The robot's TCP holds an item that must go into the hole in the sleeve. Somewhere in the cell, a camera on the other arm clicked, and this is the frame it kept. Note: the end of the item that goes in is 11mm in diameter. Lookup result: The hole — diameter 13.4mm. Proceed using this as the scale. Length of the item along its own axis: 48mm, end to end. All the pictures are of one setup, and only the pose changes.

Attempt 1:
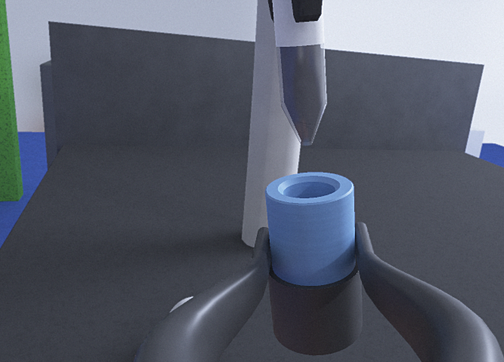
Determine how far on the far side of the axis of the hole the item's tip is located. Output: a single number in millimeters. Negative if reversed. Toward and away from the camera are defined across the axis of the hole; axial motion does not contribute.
0

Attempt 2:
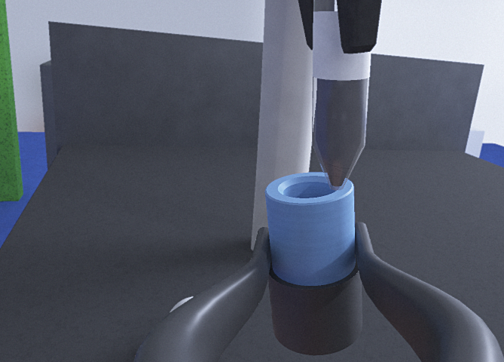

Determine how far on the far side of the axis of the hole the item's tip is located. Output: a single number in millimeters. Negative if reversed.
-17

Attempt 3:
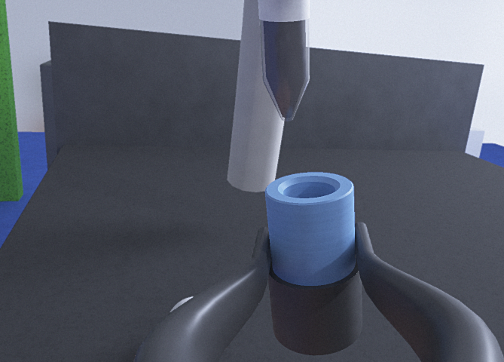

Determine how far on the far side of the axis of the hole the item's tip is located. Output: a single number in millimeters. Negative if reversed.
1

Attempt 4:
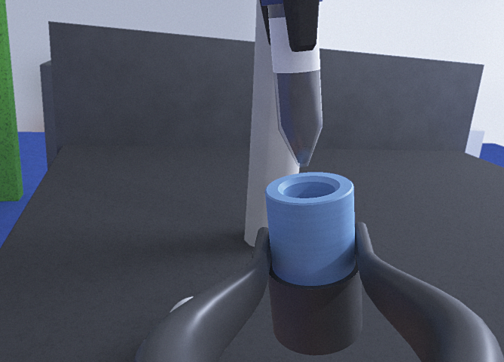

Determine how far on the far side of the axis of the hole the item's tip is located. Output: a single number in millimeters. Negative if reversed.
1

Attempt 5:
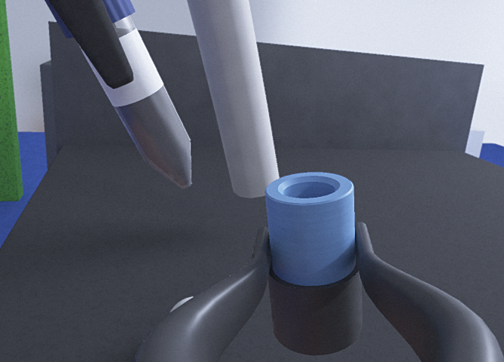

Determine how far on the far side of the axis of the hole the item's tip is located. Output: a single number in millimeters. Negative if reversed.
-5

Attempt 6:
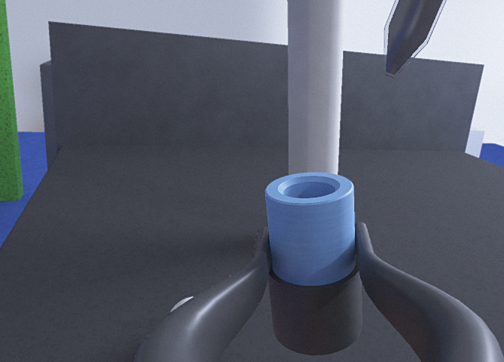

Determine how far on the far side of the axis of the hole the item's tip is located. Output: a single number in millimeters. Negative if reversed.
7
